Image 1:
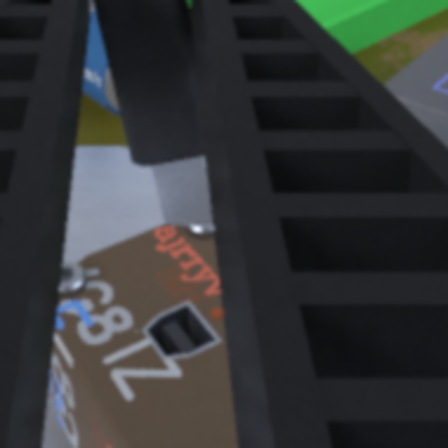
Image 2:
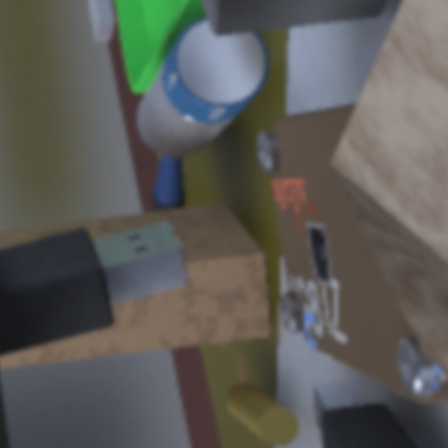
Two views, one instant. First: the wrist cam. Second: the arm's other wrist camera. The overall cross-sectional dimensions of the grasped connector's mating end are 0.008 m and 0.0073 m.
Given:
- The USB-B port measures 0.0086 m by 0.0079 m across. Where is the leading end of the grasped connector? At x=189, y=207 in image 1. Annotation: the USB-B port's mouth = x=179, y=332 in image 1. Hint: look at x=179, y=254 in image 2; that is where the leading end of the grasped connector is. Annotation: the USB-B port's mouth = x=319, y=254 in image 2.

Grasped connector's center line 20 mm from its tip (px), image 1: x=161, y=88
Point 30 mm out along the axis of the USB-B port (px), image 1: x=164, y=151
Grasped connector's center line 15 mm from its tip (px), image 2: x=81, y=280
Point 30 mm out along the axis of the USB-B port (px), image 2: x=119, y=278
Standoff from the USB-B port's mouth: 21 mm
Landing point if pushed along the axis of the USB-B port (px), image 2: x=320, y=237
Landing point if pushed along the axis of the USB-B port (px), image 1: x=198, y=331
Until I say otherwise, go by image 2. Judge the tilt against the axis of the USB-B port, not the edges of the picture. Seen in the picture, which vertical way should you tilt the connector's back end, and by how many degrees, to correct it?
Up, 8.0°
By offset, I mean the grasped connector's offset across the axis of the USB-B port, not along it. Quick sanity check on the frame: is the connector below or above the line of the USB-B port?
Above
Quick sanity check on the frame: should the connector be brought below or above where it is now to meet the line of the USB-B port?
Below
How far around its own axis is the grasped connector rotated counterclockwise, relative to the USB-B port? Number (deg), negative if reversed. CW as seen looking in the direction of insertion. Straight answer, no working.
-27.1
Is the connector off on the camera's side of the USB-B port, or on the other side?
the camera's side
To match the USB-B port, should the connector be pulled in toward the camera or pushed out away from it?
Pushed out
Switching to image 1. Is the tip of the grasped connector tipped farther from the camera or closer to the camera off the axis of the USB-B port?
Farther
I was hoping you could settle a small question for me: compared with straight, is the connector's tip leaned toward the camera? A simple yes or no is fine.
No
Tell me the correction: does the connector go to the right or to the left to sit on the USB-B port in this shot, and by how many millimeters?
To the left, 3 millimeters
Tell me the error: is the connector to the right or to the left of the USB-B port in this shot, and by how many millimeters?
To the right, 3 millimeters
